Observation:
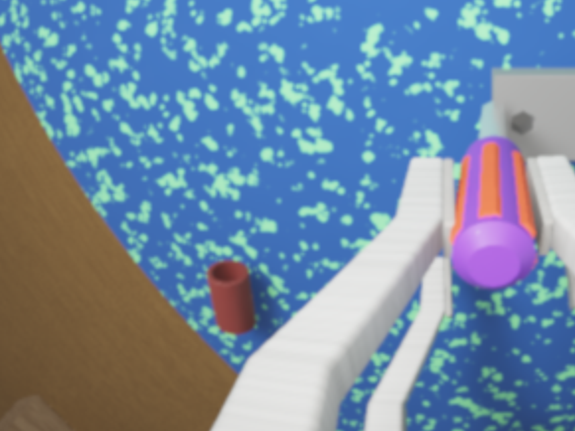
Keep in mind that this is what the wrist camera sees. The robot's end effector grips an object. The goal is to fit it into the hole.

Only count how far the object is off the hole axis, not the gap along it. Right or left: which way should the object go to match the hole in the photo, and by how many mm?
Right, 8.9 mm

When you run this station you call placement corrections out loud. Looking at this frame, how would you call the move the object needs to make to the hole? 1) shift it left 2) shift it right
2

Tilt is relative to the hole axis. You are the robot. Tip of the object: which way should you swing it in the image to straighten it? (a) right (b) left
b

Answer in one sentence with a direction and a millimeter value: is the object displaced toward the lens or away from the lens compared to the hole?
It is displaced 8.2 mm toward the lens.

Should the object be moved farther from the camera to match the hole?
Yes

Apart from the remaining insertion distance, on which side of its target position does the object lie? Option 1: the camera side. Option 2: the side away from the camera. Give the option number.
1
